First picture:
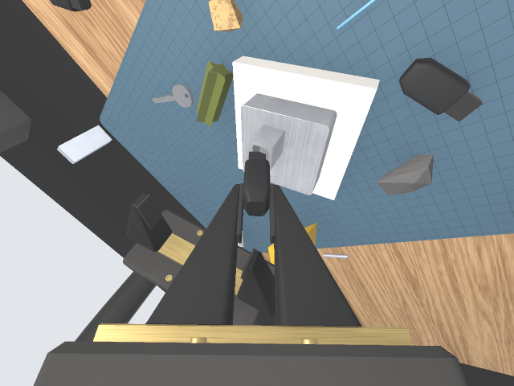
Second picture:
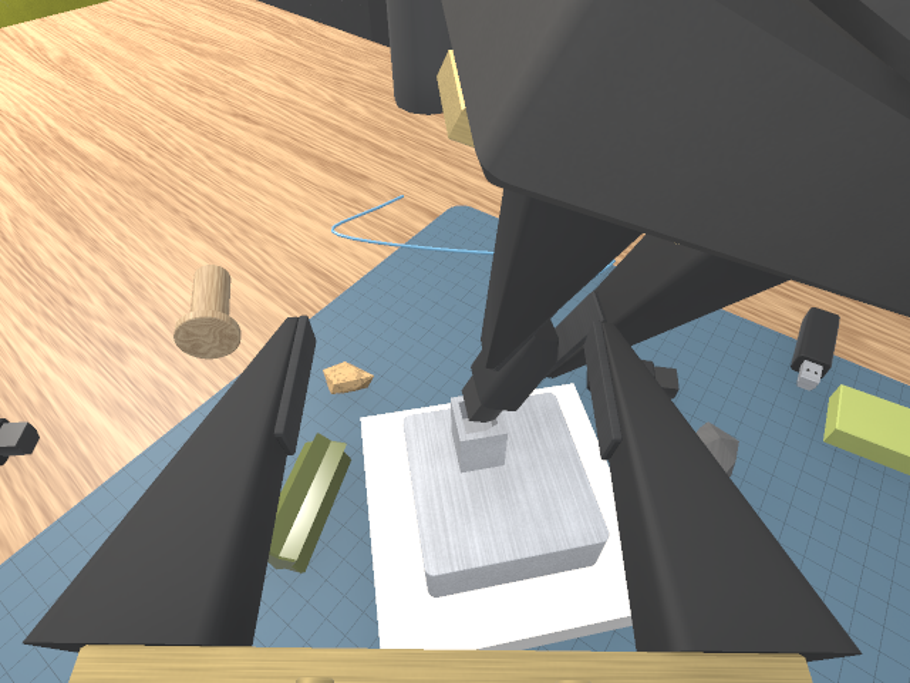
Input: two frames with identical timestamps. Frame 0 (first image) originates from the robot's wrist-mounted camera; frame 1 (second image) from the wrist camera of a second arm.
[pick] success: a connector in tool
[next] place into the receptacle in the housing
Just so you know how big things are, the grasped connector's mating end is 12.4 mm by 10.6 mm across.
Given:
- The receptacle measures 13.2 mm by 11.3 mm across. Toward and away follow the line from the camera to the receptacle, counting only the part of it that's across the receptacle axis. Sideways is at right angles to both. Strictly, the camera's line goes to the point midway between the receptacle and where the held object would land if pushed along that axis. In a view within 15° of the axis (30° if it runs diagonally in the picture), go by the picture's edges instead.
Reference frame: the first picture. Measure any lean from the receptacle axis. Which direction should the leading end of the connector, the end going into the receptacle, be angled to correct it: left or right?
right
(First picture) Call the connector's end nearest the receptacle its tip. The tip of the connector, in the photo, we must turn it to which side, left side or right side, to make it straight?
right
